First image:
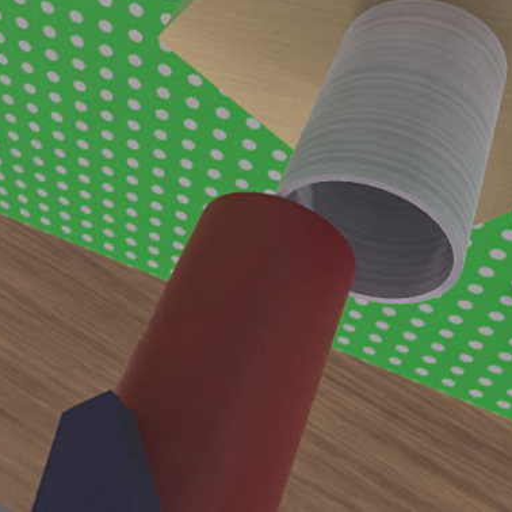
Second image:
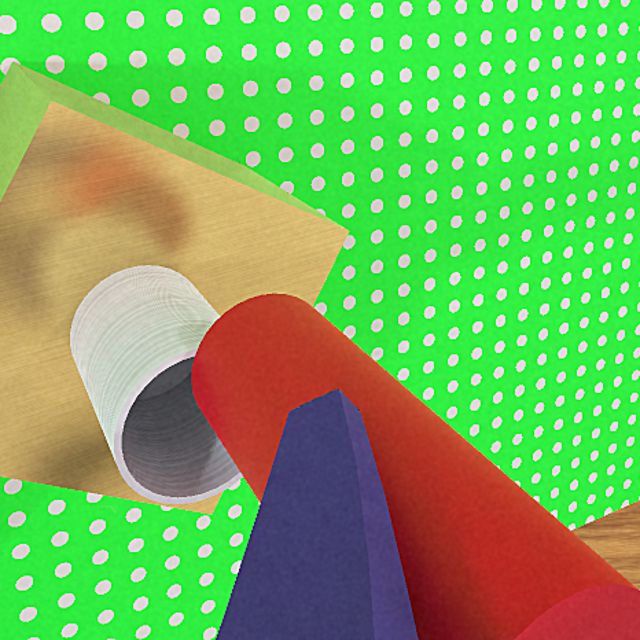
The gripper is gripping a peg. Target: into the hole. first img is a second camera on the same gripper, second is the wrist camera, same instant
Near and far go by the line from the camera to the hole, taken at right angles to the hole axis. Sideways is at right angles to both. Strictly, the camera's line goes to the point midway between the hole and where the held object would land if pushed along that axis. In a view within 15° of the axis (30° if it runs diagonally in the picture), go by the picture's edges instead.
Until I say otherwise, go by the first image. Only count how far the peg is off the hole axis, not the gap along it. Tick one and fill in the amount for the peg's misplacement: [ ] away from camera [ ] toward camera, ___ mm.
Away from camera, 9.8 mm

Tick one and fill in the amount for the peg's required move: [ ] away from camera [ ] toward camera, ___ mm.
Toward camera, 9.8 mm

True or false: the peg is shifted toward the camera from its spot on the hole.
False

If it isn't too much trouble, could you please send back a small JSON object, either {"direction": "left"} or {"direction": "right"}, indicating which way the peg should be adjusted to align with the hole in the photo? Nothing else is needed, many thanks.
{"direction": "right"}
